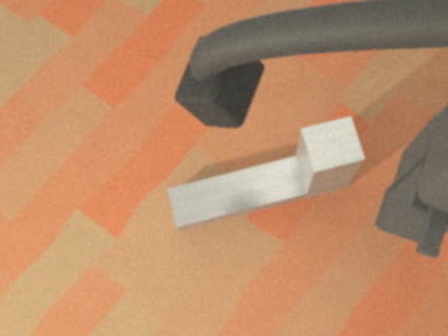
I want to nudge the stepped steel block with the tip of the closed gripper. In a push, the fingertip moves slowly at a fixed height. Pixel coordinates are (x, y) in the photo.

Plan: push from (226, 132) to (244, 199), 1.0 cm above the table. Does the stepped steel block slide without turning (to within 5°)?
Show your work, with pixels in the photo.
In the photo, it goes mostly down.
The center of mass is at (288, 174). Projected to the push's height, it's at (287, 180).
The push's line passes left of the center of mass.
Pushing down, left of the center of mass, turns it counterclockwise.
Answer: No
